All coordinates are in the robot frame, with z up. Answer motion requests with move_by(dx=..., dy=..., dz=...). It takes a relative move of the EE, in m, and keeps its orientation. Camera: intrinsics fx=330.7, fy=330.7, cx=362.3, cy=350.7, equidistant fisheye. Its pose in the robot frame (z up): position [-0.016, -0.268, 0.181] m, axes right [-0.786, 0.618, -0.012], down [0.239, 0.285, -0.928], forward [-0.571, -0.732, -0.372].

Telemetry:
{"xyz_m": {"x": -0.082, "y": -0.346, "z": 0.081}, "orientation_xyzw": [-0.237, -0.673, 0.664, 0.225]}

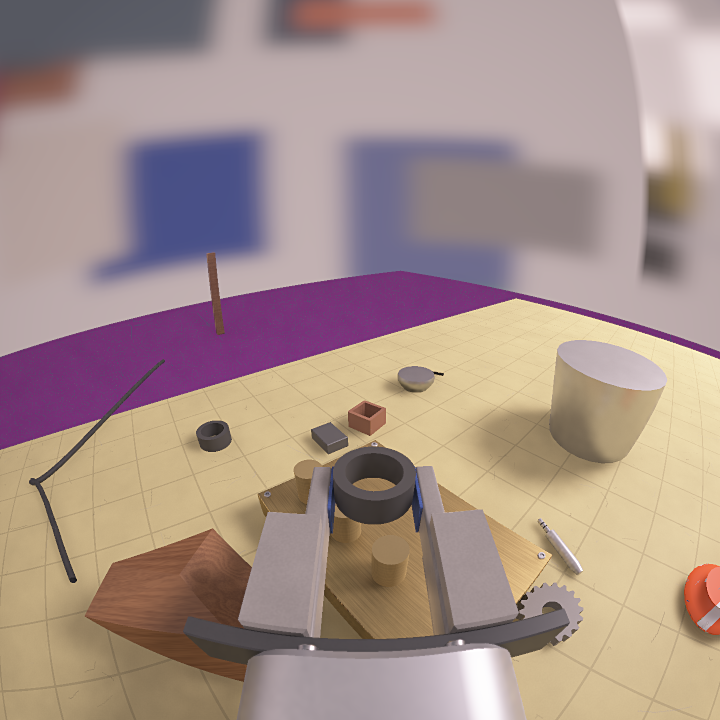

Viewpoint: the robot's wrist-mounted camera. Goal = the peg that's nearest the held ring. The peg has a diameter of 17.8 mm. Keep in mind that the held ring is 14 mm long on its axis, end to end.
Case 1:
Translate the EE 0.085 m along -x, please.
move_by(dx=-0.085, dy=0.000, dz=0.000)
